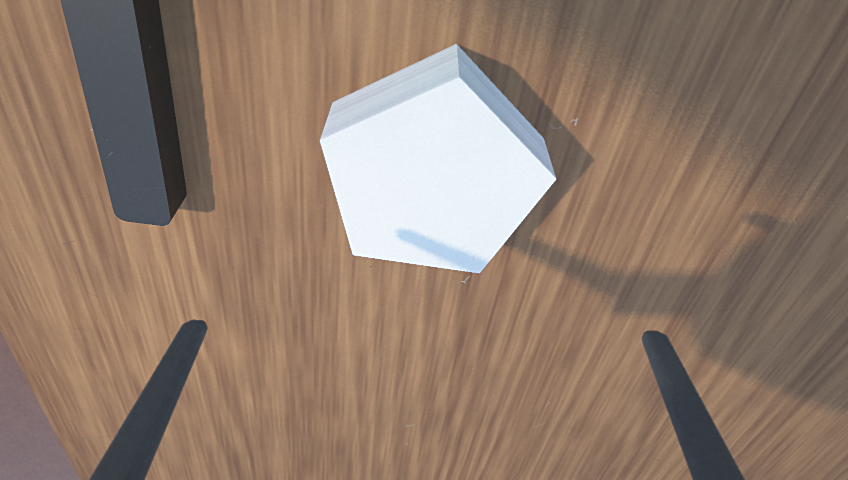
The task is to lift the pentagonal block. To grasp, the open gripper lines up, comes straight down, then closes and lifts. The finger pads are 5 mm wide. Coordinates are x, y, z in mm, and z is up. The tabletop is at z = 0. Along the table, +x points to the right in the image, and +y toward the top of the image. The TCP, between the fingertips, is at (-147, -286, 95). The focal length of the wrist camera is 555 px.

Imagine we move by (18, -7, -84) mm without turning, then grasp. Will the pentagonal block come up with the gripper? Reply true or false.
true

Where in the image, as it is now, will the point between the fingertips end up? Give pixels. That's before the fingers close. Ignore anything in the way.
(477, 171)

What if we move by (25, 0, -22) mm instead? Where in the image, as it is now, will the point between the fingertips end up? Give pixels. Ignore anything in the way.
(516, 271)

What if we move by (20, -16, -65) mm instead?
(484, 221)
